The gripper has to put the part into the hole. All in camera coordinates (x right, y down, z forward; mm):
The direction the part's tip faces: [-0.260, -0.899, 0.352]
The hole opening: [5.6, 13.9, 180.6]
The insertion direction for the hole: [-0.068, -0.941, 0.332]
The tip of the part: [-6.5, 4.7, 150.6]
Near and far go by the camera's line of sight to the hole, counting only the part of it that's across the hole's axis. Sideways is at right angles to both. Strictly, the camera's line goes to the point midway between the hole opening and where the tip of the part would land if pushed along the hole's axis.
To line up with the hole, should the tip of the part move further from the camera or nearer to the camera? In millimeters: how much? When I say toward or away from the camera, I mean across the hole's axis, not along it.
31.5 mm further

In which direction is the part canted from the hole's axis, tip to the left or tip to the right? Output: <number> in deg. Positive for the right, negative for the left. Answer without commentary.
-11.2

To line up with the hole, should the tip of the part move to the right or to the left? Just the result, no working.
Right

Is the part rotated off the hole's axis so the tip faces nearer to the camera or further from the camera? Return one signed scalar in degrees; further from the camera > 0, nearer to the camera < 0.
1.7
